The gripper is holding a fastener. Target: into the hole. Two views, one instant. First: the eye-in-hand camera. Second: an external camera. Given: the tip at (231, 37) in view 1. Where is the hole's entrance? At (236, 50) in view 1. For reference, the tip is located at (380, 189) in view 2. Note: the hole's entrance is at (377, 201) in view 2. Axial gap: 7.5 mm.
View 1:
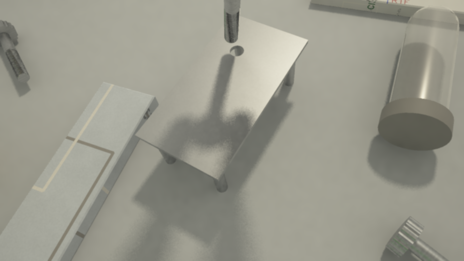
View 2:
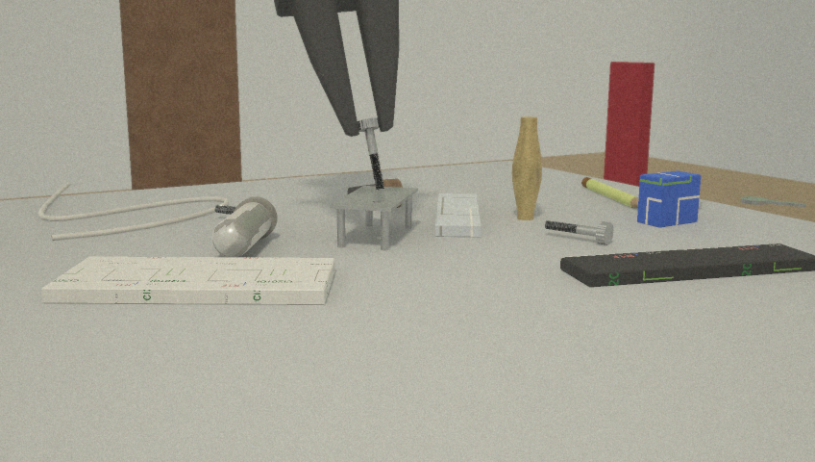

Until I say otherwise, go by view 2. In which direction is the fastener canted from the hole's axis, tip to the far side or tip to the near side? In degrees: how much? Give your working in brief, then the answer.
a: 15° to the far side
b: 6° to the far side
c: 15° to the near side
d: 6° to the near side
If it were straight, the fastener would be seen about 80° from end-on
It's seen about 95° from end-on
Its rear end leans 95 - 80 = 15° to the far side, so its tip points to the near side
=> c
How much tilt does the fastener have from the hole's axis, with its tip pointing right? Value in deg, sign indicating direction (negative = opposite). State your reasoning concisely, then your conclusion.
Tip at (380, 189)
30 mm back along its center line: (371, 142)
If it were straight, that would be at (380, 141)
The difference has a component of 9.0 px left
At about 1.63 px/mm, that's 9.0 / 1.63 = 5.5 mm
Its rear end leans asin(5.5 / 30) = 11° that way, so its tip points right
=> 11
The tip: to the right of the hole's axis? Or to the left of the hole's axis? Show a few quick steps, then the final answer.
Tip at (380, 189), hole at (377, 201)
Gap along the axis ≈ 7.5 mm
Pushed straight in, it lands at (380, 201)
Its miss has a component of 3.1 px right
Scale that way ≈ 1.62 px/mm
Offset = 3.1 / 1.62 = 1.9 mm
=> right
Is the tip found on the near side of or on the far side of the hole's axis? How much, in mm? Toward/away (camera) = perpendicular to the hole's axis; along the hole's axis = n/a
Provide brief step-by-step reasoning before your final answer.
View 2: tip at (380, 189), hole at (377, 201)
View 1: tip at (231, 37), hole at (236, 50)
Let g be the gap along the axis, d the offset away from view 2's camera, and s the offset to the right in view 2
s ≈ 1.9 mm
In view 2 it looks 7.3 mm out along the axis: 0.98 g + 0.19 d = 7.3
In view 1 it looks 5.9 mm out along the axis: 0.68 g - 0.69 d + 0.27 s = 5.9
Solving: g = 7.5 mm, d = -0.4 mm
=> 0.4 mm to the near side
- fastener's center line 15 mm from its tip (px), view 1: (231, 18)
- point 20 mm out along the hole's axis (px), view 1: (232, 15)
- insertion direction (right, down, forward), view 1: [0.09, 0.50, 0.86]
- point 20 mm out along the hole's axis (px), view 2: (377, 169)
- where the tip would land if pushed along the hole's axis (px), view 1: (233, 49)
